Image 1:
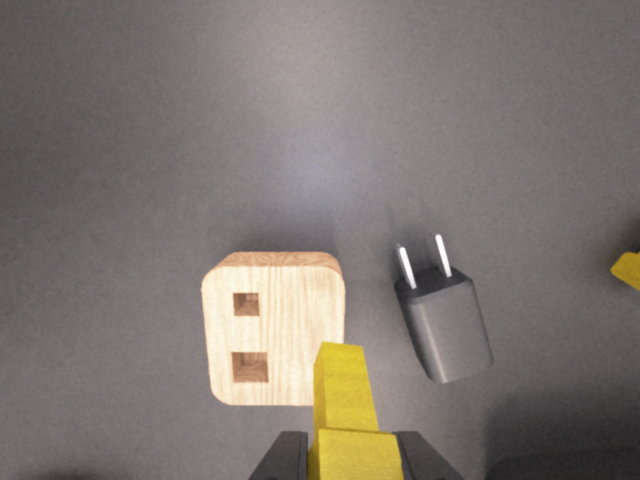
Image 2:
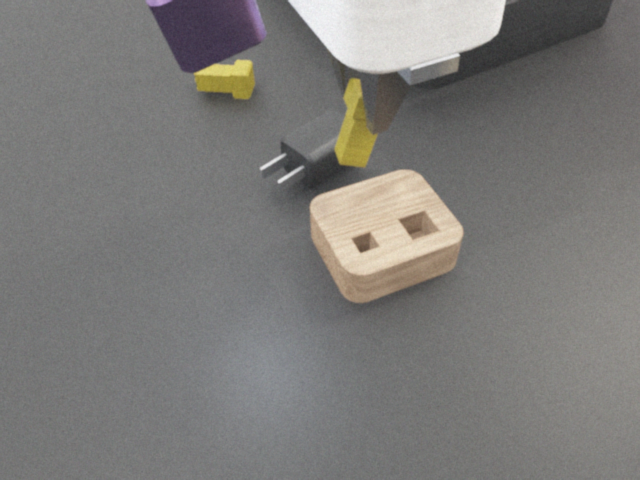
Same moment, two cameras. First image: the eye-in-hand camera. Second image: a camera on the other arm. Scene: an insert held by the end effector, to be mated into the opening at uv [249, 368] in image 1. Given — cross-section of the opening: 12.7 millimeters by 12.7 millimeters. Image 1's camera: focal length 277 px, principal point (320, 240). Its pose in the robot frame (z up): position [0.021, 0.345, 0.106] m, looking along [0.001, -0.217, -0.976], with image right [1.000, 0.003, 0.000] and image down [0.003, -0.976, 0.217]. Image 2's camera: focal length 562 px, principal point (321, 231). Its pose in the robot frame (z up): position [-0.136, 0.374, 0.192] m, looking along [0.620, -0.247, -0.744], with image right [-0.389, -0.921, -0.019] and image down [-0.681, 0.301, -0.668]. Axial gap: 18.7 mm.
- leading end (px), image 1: (336, 355)
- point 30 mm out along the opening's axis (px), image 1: (220, 447)
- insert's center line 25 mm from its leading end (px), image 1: (347, 464)
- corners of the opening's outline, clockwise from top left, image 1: (231, 352), (266, 352), (268, 383), (233, 383)
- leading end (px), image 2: (349, 158)
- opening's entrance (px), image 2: (418, 224)
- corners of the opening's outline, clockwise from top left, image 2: (398, 218), (424, 209), (440, 230), (412, 239)
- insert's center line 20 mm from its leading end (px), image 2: (364, 116)
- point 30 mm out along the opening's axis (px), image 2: (427, 170)
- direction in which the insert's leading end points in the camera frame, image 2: [-0.26, 0.75, 0.60]
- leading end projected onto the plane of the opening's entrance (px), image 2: (348, 191)
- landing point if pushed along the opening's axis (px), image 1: (333, 321)

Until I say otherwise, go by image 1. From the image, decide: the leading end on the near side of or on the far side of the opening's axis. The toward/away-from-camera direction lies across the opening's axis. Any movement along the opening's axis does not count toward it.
near side

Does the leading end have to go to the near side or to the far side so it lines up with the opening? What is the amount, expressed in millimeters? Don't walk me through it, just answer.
far side, 23.3 mm

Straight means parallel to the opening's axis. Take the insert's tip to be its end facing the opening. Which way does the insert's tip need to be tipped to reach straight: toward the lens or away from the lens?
Away from the lens, by 18°.

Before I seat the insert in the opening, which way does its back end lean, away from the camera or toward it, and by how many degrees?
Away from the camera, by 18 degrees.

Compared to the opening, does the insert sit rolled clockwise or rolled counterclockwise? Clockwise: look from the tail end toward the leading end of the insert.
clockwise

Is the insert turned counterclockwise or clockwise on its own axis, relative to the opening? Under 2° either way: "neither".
clockwise

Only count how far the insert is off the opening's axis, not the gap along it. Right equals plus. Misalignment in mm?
26.0 mm

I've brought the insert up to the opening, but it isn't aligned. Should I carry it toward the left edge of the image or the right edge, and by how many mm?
The left edge, 26.0 mm

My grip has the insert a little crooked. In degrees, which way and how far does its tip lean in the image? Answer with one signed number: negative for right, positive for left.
5°

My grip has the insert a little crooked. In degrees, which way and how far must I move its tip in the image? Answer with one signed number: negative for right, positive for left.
-5°

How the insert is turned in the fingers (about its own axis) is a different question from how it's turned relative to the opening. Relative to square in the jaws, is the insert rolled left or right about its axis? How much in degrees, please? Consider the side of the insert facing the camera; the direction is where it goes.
right, 14°
